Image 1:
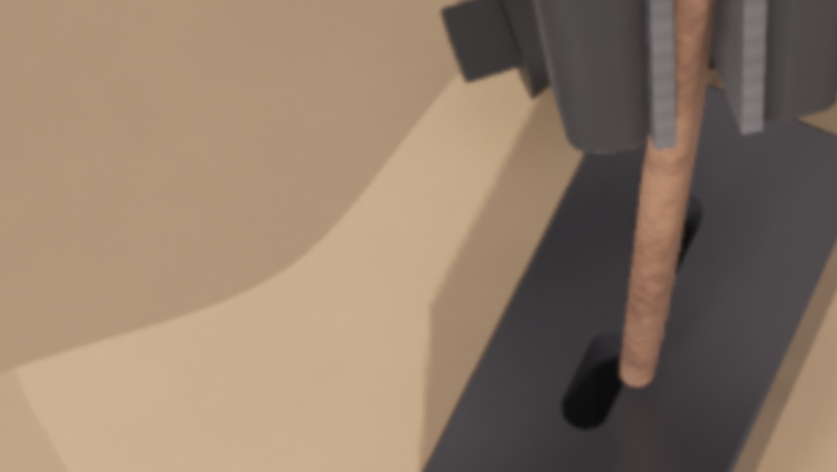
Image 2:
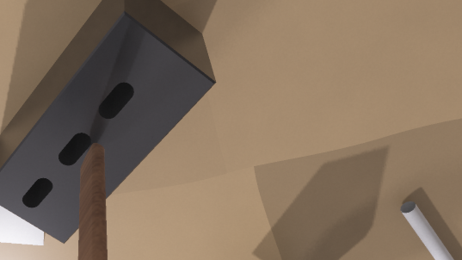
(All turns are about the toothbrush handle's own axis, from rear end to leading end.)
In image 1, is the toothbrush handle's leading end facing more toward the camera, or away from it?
away
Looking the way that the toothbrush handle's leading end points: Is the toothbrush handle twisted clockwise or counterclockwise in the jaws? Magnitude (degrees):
clockwise, 25 degrees
